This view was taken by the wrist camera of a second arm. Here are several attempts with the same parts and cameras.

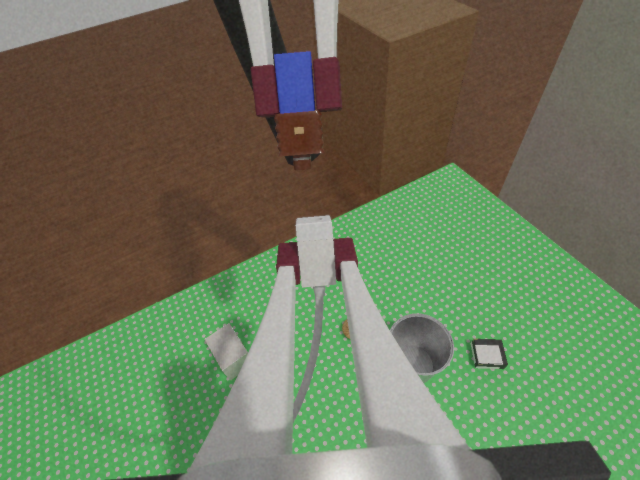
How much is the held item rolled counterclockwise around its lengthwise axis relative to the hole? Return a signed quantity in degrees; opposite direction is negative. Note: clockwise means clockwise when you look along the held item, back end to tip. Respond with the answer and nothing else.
-1

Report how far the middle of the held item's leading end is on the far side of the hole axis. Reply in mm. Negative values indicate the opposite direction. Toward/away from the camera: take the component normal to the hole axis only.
3

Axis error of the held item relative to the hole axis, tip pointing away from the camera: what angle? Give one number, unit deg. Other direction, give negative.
0

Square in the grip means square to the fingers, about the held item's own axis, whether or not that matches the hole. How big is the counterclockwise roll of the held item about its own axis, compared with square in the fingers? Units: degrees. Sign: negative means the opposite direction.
10

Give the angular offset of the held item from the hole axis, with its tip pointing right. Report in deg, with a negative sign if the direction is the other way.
0
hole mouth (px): [313, 219]

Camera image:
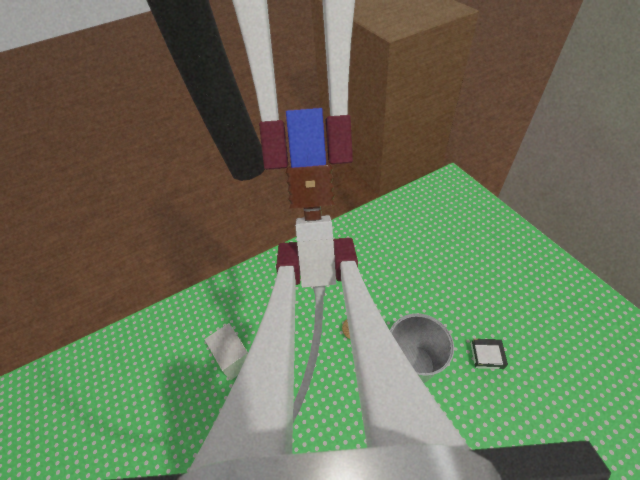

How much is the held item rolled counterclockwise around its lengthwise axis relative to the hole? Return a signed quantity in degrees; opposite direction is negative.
0

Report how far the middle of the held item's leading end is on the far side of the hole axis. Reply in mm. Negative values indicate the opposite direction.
0

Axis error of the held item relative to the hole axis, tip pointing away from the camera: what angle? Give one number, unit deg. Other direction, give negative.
0

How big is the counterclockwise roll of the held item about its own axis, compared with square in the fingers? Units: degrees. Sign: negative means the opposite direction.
0

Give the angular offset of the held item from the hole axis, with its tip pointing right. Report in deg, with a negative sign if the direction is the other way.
0
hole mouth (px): [313, 219]

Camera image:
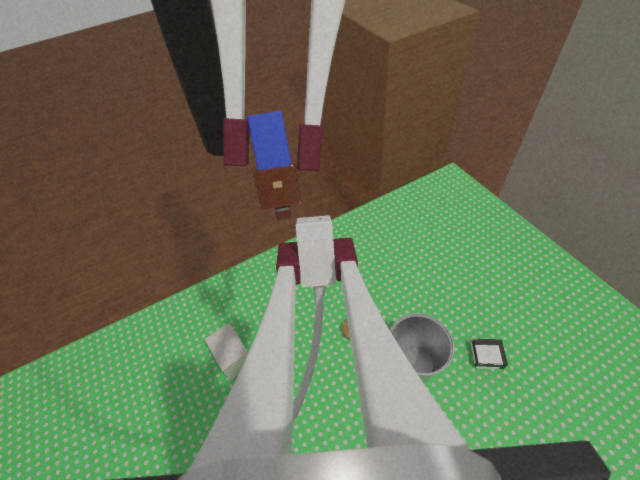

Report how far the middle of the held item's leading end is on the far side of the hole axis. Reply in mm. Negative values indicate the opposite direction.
5

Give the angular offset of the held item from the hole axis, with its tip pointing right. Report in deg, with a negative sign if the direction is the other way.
5
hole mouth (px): [313, 219]

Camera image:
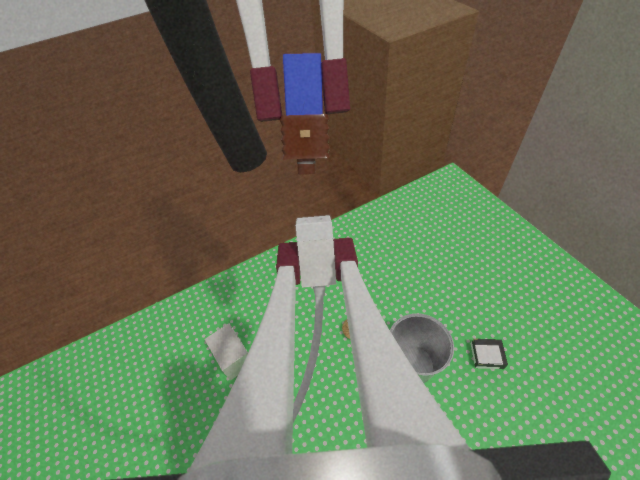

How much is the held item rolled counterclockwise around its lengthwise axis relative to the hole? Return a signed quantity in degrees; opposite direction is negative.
0

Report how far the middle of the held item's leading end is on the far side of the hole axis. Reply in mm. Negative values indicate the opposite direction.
-1

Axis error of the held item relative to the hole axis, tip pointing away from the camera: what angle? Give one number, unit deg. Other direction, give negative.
-1

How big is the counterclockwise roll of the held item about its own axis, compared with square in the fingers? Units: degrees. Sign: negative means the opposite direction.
0

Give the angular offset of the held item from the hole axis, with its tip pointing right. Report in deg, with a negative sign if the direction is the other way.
-3
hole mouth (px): [313, 219]

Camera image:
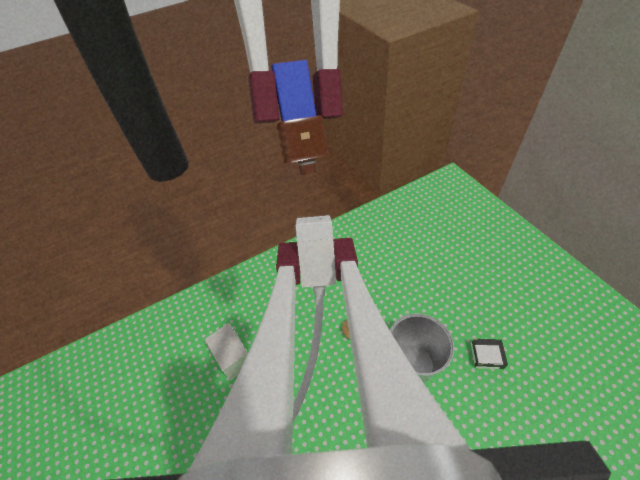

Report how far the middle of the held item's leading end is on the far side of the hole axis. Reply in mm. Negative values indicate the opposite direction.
6

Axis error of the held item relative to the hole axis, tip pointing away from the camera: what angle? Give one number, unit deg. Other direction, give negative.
0

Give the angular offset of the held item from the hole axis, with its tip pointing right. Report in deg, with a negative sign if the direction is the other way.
5
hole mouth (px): [313, 219]

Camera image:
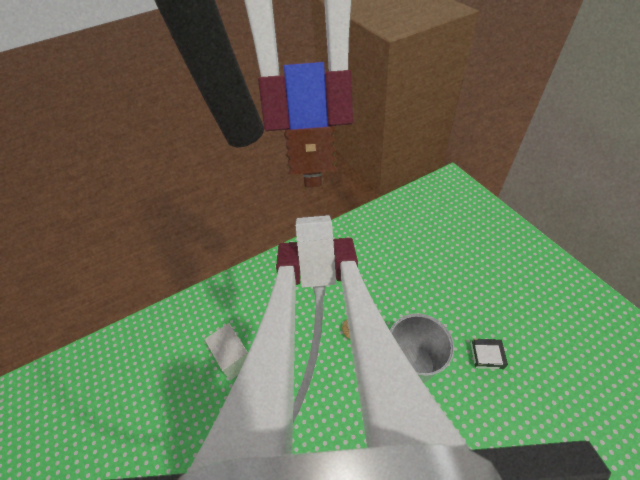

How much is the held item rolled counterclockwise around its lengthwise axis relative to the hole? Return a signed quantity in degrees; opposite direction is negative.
0

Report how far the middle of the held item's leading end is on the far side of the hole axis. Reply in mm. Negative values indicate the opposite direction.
-5

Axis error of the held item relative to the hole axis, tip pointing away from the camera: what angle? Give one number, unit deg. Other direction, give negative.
6

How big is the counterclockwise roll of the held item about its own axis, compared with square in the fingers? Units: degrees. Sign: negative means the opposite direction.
0

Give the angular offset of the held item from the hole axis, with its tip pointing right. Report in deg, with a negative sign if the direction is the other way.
0
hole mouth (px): [313, 219]

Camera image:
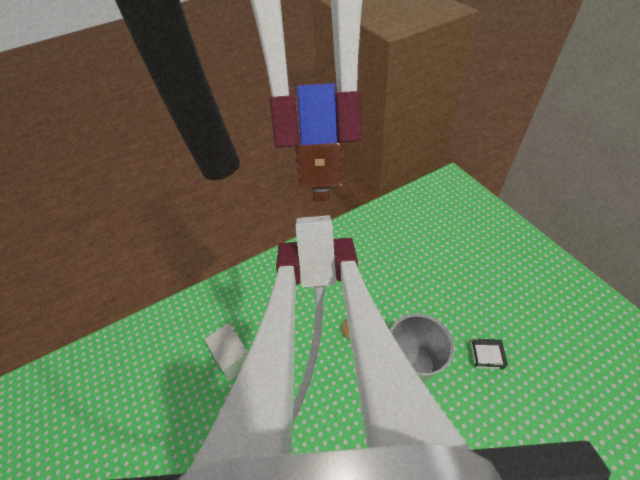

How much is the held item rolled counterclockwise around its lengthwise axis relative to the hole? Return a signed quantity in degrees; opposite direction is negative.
-3

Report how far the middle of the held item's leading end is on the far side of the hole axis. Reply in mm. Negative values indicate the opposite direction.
-3

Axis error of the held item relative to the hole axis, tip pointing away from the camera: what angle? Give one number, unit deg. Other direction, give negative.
-2

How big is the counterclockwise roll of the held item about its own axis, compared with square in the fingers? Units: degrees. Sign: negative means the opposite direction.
-9

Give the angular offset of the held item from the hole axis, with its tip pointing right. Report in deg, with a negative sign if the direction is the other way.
-1
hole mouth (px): [313, 219]

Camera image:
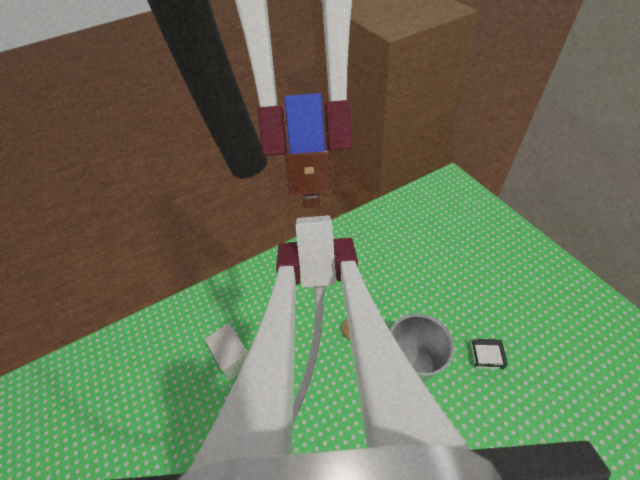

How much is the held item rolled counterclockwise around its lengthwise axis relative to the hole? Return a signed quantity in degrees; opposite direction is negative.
0

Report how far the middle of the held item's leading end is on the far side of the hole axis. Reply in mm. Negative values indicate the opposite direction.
0

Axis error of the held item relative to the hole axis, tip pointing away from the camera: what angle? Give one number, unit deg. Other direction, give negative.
0

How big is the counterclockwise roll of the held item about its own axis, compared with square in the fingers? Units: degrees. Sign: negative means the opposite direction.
0

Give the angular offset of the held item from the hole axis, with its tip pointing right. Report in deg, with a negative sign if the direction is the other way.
0
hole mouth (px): [313, 219]
